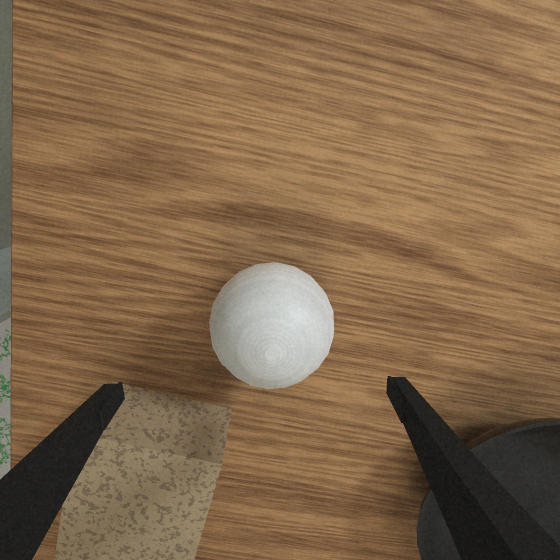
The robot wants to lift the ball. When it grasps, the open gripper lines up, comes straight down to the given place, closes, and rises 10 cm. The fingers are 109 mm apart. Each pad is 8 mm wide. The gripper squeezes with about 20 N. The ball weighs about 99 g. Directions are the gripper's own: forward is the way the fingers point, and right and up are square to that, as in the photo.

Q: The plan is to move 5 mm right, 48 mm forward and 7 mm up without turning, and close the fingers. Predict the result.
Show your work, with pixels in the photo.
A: Open fingertips: (167, 326) and (371, 322)
Their height above the table: 41 mm
Way in: clear.
The fingers overlap it by 27 mm from their tips.
Width at the pads: 65 mm
Once gripped, the pads press on it about 10° from head-on.
Weight: about 99 g
Center of mass: (272, 324), 4 mm horizontally from the middle of where it's gripped
The pads can hold that.
Answer: It's held firmly, and lifts cleanly.
